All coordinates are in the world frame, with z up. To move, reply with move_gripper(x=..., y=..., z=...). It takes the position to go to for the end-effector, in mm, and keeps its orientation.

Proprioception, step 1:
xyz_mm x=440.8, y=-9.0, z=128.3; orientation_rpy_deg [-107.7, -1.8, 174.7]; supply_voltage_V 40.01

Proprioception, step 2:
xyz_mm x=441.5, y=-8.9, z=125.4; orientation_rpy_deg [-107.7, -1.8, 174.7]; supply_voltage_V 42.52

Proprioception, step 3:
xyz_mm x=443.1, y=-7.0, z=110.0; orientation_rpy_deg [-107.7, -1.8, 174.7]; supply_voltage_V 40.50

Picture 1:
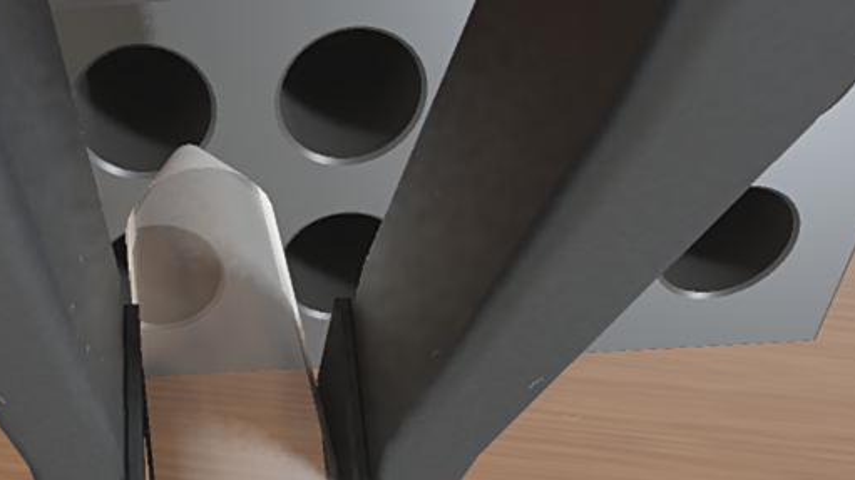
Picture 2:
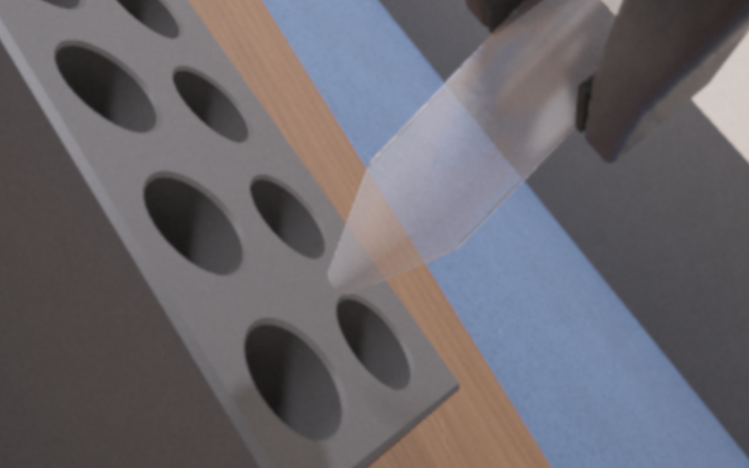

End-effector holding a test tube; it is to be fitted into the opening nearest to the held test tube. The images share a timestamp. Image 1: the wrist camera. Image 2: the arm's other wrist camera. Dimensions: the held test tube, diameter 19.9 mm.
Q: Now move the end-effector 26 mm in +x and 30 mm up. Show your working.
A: Now at x=443.1, y=-7.0, z=110.0
Move by x=26.0, y=0.0, z=30.0
x: 443.1 + 26.0 = 469.1
y: -7.0 + 0.0 = -7.0
z: 110.0 + 30.0 = 140.0
=> move_gripper(x=469.1, y=-7.0, z=140.0)
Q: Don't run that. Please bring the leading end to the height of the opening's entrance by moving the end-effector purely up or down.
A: move_gripper(x=443.1, y=-7.0, z=95.3)
